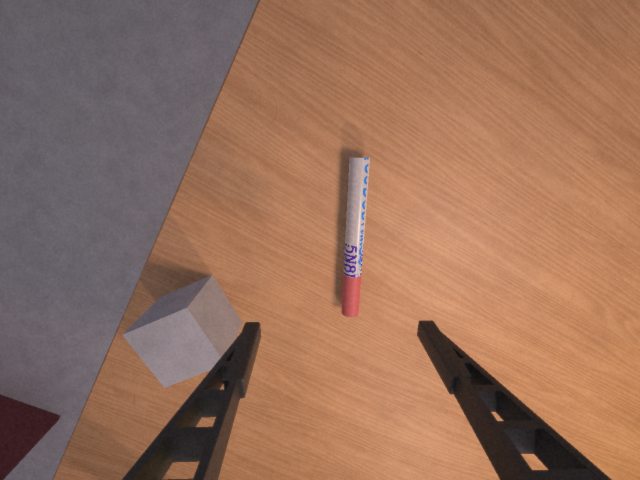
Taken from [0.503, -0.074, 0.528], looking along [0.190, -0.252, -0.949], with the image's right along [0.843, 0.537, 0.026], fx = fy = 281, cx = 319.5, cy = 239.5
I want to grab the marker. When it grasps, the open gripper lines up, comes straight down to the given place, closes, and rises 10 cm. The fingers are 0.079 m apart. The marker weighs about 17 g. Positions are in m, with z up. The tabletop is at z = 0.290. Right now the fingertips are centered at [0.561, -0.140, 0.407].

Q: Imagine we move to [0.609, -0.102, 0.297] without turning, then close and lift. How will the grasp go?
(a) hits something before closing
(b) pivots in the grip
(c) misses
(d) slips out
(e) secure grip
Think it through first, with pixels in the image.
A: Open fingertips: [352, 243] and [442, 242]
Their height above the table: 0.007 m
Way in: a finger hits the marker at [353, 250].
Answer: a

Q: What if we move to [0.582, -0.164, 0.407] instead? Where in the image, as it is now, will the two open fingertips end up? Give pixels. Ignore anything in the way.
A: [274, 378] and [420, 375]

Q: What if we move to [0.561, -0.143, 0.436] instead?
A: [245, 378] and [437, 374]

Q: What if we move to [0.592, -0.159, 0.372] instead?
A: [298, 337] and [417, 336]

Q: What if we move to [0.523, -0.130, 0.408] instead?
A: [198, 278] and [368, 277]
